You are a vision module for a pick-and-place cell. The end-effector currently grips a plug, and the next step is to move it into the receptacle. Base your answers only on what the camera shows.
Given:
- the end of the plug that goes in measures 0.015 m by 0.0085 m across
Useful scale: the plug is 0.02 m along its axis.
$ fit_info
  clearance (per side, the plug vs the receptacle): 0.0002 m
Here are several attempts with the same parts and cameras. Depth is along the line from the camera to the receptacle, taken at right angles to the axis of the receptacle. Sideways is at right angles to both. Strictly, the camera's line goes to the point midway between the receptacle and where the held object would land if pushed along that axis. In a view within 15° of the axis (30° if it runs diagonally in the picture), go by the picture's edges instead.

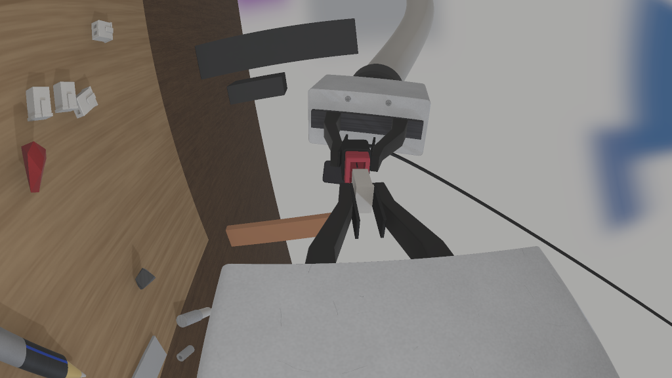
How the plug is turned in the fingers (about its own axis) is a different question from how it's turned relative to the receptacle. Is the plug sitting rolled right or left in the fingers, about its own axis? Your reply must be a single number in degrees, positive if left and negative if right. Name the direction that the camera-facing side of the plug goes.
0
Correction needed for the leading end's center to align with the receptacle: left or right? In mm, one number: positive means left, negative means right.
0
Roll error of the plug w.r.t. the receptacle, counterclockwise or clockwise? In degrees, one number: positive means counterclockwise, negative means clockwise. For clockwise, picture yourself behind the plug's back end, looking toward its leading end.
0
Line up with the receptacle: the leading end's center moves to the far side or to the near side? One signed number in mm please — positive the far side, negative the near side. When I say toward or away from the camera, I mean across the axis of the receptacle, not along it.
2
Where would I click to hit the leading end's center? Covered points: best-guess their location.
(359, 180)
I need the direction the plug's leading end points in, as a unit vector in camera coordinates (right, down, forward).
[-0.07, -0.54, 0.84]

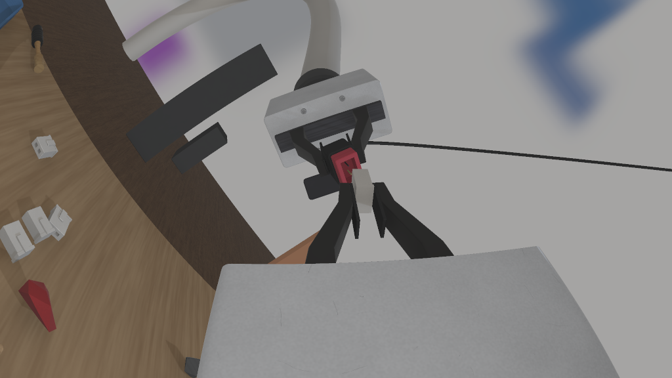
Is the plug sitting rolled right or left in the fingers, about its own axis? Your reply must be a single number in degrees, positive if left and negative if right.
0
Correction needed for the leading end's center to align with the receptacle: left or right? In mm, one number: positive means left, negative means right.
0
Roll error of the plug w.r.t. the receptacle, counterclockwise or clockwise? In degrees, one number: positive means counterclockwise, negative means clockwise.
-18
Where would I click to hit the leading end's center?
(359, 180)
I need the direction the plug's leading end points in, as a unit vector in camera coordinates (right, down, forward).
[-0.07, -0.54, 0.84]

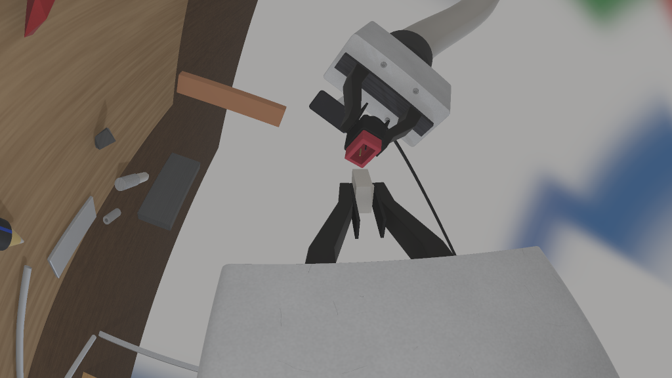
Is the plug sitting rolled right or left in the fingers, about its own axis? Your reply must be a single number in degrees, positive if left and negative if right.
0
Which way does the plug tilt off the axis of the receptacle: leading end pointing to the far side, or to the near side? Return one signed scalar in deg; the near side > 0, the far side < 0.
-17
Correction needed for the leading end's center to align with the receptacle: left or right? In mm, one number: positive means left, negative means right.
0
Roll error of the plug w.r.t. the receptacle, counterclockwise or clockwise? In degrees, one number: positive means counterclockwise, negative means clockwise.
30
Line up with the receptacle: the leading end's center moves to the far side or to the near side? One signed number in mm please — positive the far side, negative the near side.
0
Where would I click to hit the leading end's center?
(359, 180)
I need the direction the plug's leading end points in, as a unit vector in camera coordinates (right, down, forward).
[-0.07, -0.54, 0.84]

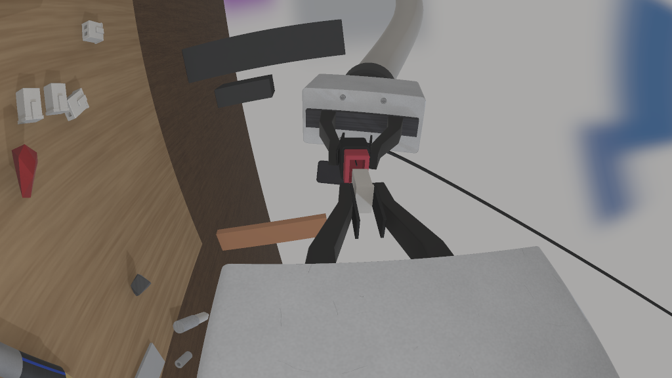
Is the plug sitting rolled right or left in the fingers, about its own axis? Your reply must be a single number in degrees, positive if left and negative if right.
0
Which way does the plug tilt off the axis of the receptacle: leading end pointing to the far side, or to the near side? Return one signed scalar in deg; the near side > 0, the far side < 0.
0
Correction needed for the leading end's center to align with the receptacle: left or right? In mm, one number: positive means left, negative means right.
0
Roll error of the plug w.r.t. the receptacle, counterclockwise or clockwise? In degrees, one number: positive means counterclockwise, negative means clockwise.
0
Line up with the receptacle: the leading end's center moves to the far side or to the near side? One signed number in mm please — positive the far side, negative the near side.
0
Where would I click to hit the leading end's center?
(359, 180)
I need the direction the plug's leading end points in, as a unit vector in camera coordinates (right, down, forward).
[-0.07, -0.54, 0.84]

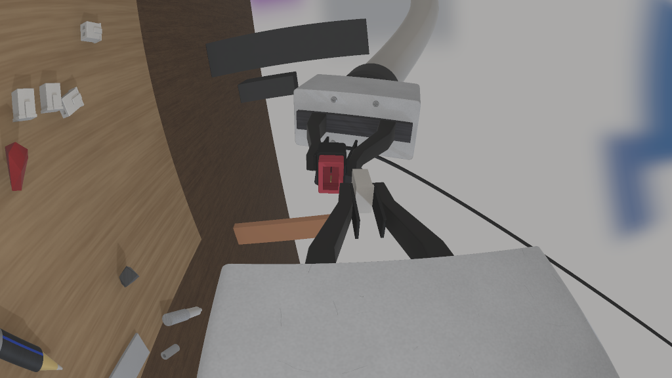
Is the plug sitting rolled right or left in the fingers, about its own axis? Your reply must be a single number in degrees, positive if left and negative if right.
0
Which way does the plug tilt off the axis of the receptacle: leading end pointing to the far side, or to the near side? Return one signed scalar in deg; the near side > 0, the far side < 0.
0
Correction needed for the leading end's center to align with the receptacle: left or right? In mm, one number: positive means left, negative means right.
16
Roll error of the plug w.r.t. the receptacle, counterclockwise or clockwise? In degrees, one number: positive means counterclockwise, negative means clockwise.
0
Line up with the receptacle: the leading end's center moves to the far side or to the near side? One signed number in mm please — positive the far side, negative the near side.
-1
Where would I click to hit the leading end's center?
(359, 180)
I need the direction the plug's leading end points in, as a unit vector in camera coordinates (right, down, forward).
[-0.07, -0.54, 0.84]

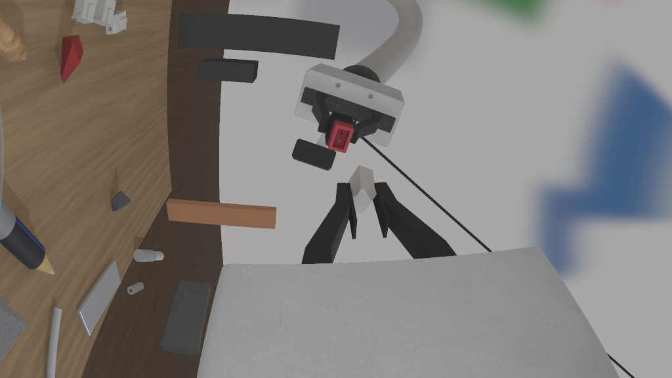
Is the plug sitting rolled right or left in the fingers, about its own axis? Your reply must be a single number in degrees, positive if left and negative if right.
-23
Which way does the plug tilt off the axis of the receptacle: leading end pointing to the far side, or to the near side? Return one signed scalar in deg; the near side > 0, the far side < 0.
9
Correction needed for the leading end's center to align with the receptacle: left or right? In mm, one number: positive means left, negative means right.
6
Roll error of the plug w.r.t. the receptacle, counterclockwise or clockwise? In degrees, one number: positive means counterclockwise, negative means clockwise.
-7
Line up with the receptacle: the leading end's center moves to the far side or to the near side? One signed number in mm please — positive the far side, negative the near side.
2
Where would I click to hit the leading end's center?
(359, 176)
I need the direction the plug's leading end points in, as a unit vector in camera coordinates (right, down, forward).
[0.00, -0.68, 0.73]

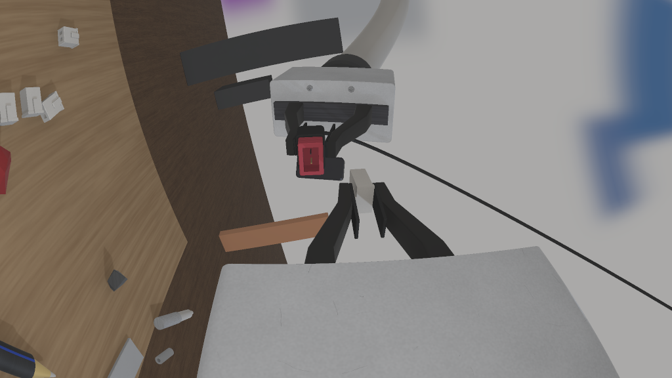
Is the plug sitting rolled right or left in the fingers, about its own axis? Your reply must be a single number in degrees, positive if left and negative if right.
0
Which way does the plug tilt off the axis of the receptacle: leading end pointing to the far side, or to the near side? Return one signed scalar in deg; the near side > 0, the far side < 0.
1
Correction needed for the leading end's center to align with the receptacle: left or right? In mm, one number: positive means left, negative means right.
24
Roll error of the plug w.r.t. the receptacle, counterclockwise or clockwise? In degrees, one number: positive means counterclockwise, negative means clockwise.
-2
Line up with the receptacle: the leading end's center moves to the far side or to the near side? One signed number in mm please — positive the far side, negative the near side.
-12
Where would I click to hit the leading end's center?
(356, 180)
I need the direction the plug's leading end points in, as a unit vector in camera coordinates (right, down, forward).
[-0.15, -0.54, 0.83]
